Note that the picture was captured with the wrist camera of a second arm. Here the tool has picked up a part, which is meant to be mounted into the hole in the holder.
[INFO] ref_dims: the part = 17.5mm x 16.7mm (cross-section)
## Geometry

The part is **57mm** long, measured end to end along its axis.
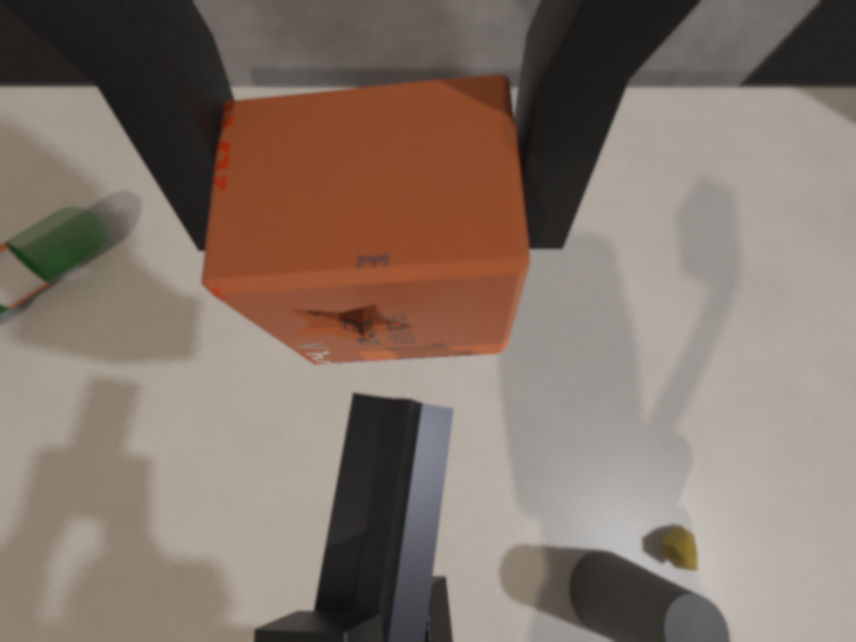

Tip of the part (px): (401, 401)
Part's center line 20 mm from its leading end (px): (382, 522)
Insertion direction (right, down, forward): [-0.04, -0.95, 0.31]
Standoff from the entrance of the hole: 11.3 mm
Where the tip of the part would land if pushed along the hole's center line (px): (400, 339)
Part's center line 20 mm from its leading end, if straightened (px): (404, 525)

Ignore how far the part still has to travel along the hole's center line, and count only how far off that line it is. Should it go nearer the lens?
Yes

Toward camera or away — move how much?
9.0 mm toward the camera.

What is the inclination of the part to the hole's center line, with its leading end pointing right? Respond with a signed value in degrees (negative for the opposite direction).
10

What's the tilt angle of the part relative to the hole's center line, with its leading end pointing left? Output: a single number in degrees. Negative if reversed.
-10

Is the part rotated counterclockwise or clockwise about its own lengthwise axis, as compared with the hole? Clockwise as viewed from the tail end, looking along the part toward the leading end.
Counterclockwise

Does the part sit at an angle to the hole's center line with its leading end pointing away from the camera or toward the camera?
Toward
